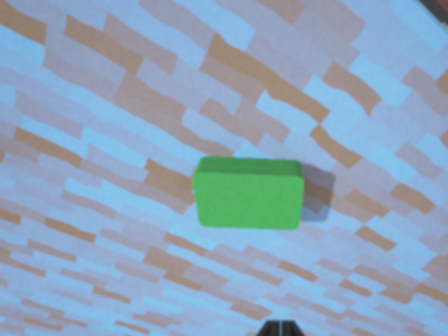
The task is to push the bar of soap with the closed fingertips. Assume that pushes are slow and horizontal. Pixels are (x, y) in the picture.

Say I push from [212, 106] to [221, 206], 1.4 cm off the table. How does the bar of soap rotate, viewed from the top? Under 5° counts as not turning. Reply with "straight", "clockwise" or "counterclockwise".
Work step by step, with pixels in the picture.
In the picture, it goes mostly down.
The center of mass is at [250, 194].
The push's line passes left of the center of mass.
Pushing down, left of the center of mass, turns it counterclockwise.
Answer: counterclockwise
